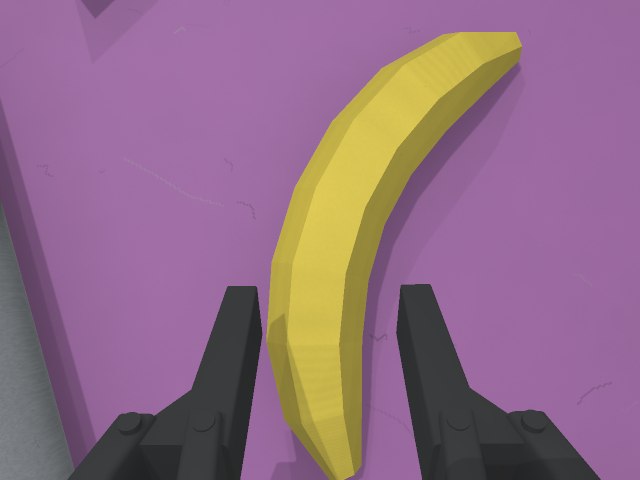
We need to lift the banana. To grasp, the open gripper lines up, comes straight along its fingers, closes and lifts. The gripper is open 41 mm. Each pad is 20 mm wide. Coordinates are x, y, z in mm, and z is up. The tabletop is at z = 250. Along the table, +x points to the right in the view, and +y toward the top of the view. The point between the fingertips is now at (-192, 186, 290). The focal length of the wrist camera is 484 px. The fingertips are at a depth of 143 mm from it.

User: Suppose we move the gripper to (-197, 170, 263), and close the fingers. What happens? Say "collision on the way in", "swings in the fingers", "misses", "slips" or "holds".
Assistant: holds
